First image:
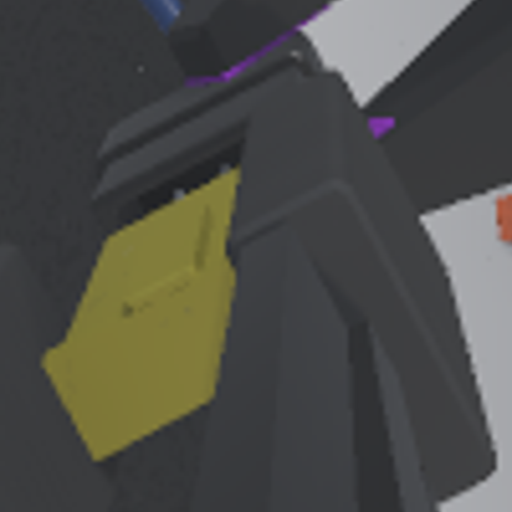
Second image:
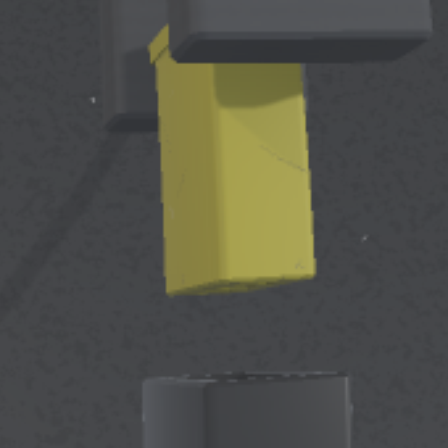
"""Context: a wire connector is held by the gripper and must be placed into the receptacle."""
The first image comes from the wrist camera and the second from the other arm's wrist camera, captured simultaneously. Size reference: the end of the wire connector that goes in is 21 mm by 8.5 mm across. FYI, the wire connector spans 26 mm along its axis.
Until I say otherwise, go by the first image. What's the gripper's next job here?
It's lined up and straight, so guide it straight in.

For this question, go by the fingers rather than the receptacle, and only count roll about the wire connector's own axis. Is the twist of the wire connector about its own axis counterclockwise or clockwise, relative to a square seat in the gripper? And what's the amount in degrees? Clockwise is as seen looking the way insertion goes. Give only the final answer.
0°
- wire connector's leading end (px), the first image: (215, 227)
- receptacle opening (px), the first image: (219, 199)
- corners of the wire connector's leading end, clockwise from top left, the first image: (103, 239), (287, 139), (327, 214), (143, 314)
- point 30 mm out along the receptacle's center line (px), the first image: (195, 326)
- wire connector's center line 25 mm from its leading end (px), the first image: (192, 341)
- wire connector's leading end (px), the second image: (235, 288)
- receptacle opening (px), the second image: (237, 375)
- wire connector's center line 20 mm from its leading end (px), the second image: (223, 74)
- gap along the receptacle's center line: 8 mm
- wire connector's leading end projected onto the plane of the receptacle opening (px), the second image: (238, 376)
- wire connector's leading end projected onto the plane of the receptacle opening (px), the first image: (220, 198)

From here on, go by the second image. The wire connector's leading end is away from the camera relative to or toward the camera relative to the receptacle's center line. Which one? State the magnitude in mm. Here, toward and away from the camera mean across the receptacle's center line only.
0 mm

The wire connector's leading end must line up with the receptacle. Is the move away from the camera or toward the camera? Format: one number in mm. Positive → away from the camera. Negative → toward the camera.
0
